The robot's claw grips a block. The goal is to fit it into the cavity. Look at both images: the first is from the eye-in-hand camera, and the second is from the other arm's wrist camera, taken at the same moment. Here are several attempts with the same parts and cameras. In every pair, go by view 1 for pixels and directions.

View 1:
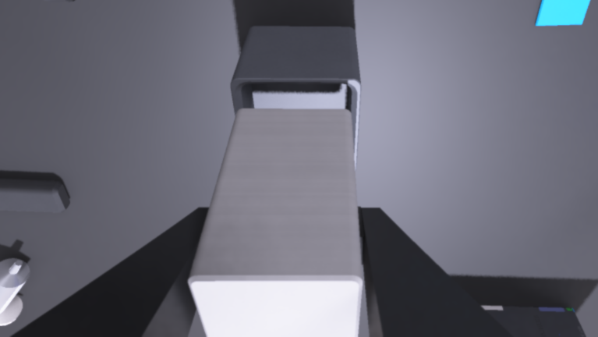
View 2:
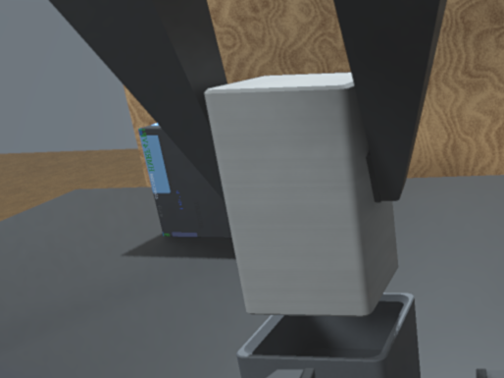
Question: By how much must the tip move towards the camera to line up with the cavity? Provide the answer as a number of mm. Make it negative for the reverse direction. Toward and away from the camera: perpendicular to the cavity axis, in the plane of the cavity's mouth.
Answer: 0
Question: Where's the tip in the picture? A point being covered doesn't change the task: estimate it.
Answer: (296, 151)
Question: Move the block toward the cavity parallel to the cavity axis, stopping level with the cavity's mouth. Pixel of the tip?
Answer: (298, 131)

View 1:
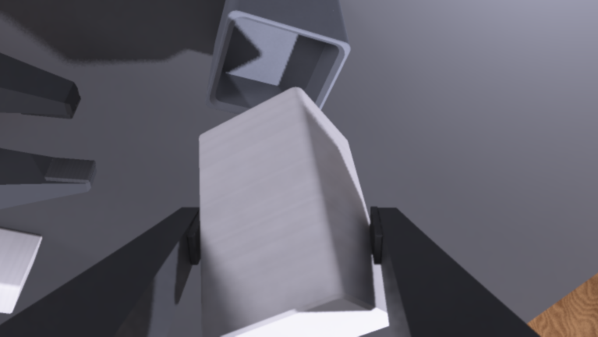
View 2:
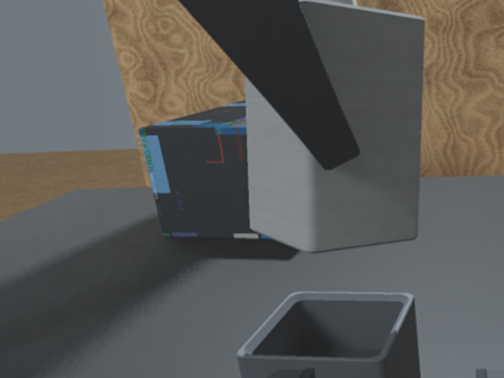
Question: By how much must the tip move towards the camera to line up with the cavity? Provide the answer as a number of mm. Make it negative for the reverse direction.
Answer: 4
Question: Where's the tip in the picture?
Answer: (277, 138)
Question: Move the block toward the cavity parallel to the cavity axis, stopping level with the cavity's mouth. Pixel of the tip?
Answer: (277, 85)

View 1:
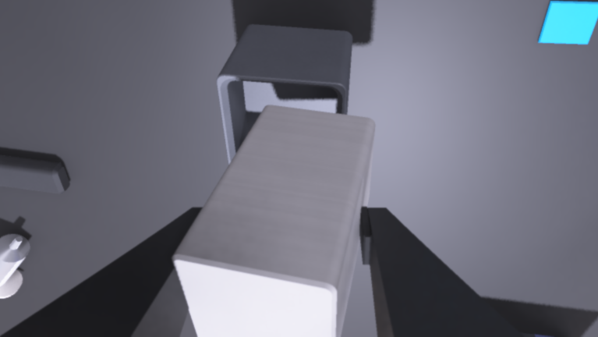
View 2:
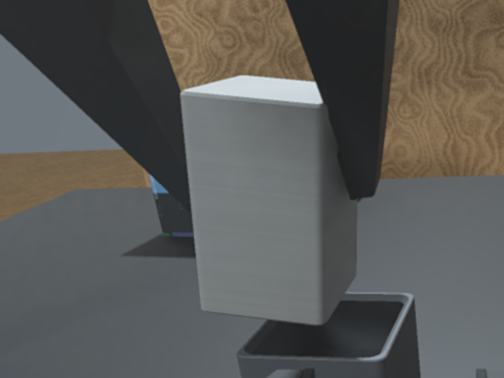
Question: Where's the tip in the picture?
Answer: (319, 154)
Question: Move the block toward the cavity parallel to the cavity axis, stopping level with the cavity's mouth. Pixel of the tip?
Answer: (322, 136)

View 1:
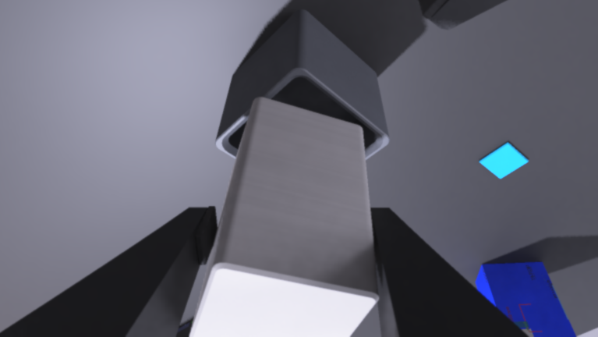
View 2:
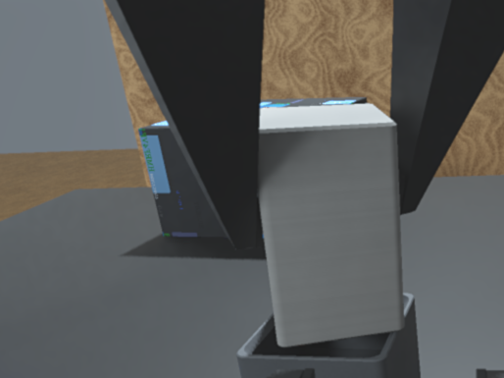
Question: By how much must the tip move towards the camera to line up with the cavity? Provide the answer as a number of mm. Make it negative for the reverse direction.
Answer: 3
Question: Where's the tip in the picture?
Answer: (294, 151)
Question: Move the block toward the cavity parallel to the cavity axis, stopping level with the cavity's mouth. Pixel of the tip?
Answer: (295, 148)

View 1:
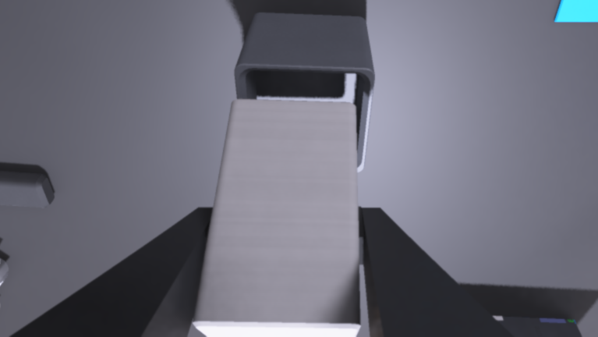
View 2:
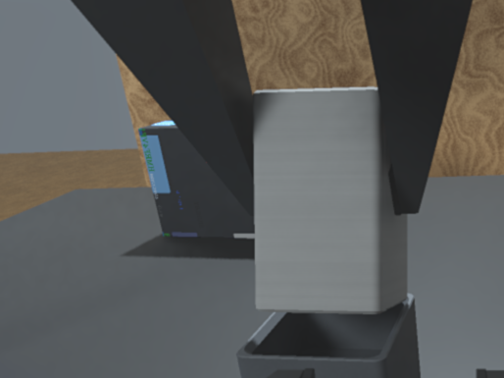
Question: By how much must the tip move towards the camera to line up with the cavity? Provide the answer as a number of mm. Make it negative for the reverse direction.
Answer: 0
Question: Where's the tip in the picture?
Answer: (296, 133)
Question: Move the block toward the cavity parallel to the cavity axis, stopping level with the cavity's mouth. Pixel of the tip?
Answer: (297, 122)

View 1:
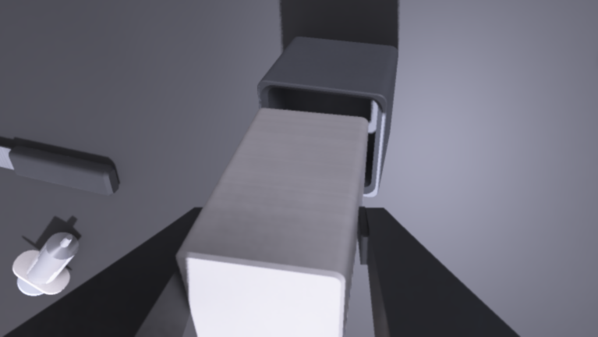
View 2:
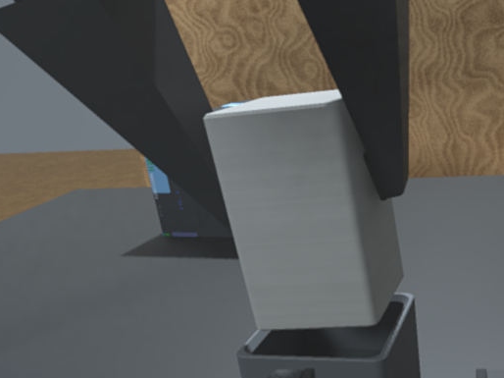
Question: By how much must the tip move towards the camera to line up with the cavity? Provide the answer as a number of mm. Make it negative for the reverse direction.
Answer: 2
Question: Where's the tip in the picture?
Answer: (312, 156)
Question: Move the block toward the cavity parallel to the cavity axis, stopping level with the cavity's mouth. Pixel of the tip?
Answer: (317, 146)
